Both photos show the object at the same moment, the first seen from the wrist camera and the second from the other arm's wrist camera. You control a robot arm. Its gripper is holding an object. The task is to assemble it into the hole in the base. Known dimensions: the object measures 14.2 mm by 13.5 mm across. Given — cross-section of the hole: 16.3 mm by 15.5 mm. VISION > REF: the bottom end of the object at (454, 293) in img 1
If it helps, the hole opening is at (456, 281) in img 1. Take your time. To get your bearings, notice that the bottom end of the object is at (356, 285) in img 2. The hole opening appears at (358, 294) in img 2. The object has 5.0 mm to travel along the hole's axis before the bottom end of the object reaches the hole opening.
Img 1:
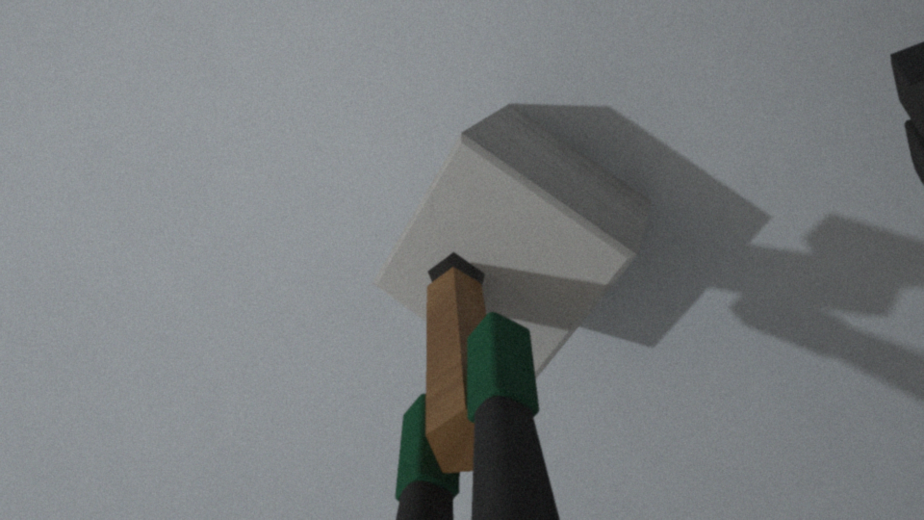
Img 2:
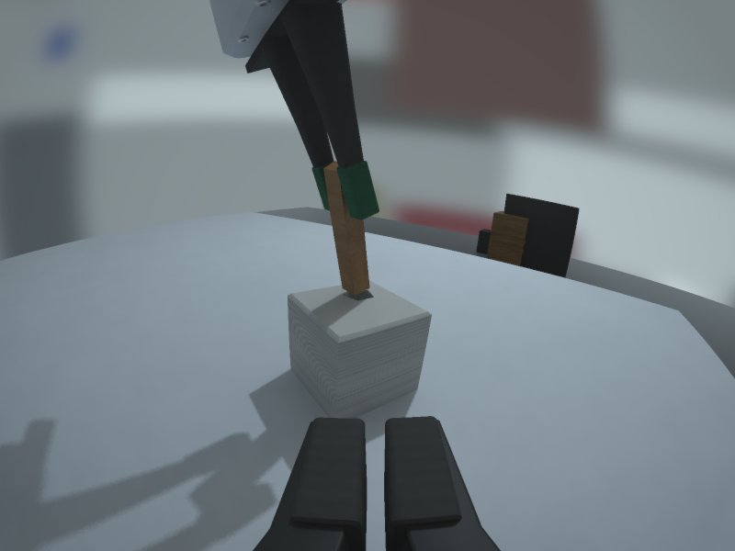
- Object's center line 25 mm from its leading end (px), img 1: (458, 339)
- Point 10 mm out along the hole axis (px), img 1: (443, 296)
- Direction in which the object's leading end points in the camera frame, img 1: [-0.04, -0.38, 0.93]
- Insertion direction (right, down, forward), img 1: [0.32, -0.35, 0.88]
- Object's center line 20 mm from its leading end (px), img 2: (352, 253)
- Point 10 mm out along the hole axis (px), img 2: (359, 276)
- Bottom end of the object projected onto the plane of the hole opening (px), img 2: (355, 294)
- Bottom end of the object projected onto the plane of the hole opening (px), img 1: (460, 285)
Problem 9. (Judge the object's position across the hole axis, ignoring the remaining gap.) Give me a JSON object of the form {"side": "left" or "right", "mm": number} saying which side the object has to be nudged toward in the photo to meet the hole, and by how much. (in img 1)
{"side": "left", "mm": 1}
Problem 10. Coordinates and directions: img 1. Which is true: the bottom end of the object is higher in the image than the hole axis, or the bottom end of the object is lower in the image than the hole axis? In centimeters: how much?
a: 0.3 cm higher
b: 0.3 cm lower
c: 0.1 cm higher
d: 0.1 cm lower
d
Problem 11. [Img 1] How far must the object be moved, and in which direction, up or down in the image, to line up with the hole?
1 mm up
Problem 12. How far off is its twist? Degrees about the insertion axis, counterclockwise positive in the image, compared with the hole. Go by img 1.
-3
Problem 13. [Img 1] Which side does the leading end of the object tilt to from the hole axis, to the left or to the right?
Left
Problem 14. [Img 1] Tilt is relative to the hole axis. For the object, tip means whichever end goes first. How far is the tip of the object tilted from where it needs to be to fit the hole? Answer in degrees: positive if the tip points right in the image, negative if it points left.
-21°
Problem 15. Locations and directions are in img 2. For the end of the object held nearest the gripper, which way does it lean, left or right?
left
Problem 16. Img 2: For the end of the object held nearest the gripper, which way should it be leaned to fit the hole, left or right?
right
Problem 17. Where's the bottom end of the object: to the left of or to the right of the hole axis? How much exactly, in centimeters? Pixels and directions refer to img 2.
Left, 0.1 cm
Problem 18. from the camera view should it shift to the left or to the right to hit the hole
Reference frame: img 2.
to the right
